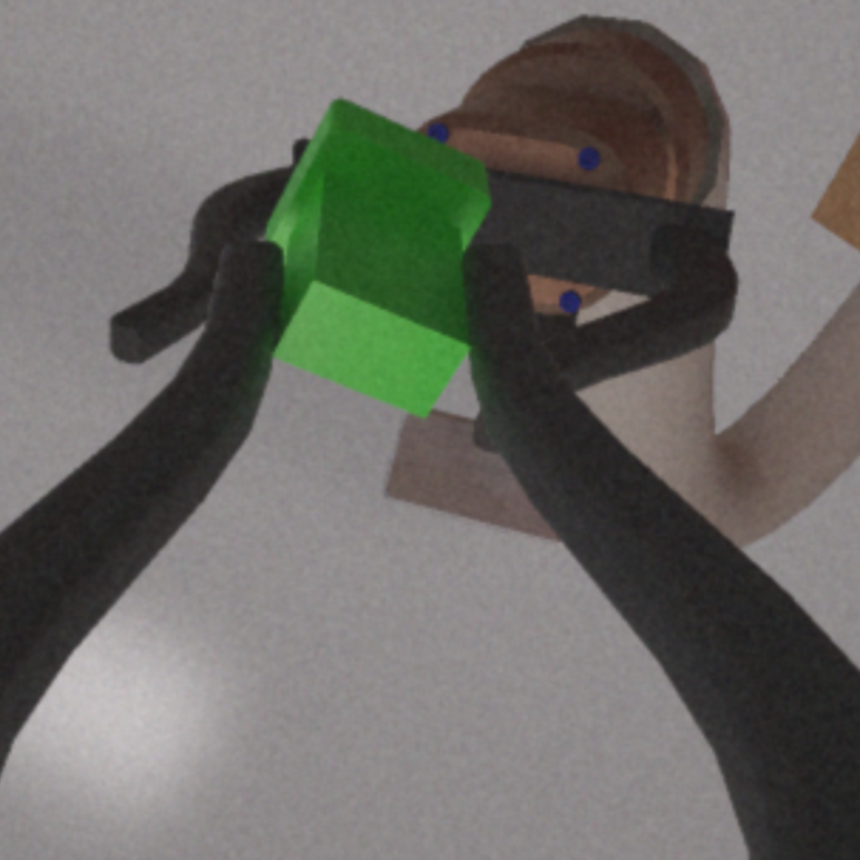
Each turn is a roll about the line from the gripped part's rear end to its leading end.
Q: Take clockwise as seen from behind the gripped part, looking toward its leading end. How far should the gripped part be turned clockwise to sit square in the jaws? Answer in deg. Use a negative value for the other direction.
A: -25

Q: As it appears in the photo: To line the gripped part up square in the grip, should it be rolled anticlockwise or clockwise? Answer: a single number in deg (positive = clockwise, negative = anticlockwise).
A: -25

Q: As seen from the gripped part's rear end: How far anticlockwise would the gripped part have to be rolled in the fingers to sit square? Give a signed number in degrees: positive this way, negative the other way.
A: 25

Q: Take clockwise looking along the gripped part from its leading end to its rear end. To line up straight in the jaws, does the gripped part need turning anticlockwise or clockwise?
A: Clockwise
